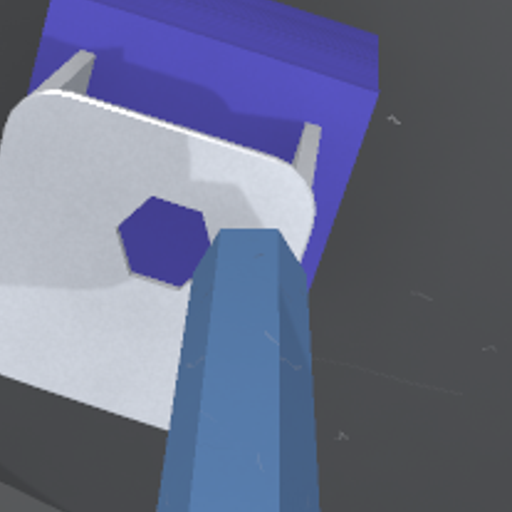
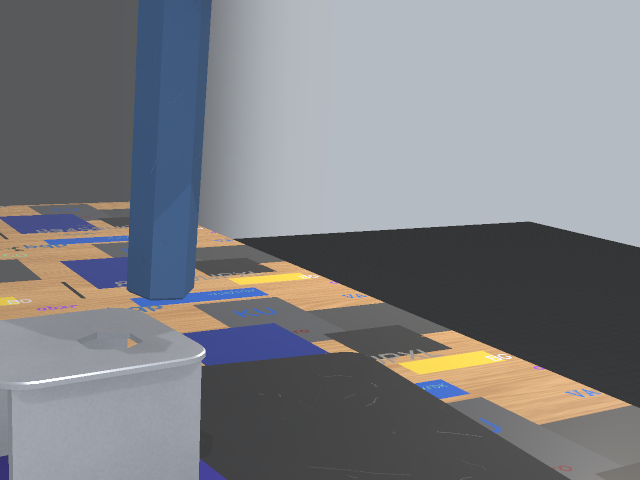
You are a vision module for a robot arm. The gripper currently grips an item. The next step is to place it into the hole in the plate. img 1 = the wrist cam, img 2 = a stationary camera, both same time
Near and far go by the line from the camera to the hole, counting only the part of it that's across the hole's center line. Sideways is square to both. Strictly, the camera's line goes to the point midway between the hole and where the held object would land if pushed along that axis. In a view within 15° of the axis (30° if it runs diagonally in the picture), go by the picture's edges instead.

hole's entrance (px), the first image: (165,244)
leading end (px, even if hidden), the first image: (249,271)
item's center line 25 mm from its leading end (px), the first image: (245,361)
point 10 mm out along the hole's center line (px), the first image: (153,270)
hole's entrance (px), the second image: (109,340)
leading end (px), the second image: (160,291)
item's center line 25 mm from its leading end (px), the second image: (165,188)
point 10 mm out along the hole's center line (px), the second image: (110,301)
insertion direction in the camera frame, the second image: [-0.05, 0.98, 0.19]
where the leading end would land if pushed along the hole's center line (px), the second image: (159,351)
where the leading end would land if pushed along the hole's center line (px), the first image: (260,232)
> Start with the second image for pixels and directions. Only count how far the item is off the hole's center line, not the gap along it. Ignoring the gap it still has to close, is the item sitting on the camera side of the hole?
Yes
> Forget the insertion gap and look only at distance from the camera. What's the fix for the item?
Move it away from the camera.
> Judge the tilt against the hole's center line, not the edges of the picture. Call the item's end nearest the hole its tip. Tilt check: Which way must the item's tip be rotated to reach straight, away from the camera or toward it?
The tip must be rotated 5° toward the camera.
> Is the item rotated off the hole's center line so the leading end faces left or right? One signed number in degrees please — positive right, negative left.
-2
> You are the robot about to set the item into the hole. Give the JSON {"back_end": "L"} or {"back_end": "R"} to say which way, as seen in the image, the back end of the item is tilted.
{"back_end": "R"}
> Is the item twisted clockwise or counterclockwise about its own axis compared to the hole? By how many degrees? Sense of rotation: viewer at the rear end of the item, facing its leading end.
17° counterclockwise
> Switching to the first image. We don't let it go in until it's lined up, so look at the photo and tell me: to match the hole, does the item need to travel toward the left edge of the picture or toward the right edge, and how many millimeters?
Toward the left edge, 13.3 mm
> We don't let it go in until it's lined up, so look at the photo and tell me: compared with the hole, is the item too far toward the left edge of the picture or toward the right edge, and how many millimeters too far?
Toward the right edge, 13.3 mm
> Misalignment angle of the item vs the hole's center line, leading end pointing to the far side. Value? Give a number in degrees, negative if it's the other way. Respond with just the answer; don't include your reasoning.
0
